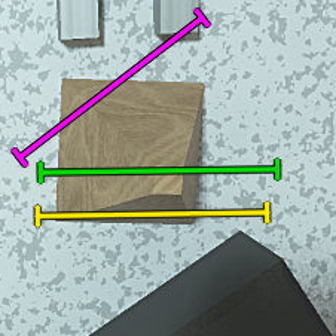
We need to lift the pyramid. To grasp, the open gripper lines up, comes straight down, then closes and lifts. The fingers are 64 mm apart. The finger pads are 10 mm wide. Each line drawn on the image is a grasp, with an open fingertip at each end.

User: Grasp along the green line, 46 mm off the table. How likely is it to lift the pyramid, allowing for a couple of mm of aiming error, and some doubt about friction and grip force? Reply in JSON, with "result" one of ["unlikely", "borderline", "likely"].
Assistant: {"result": "likely"}
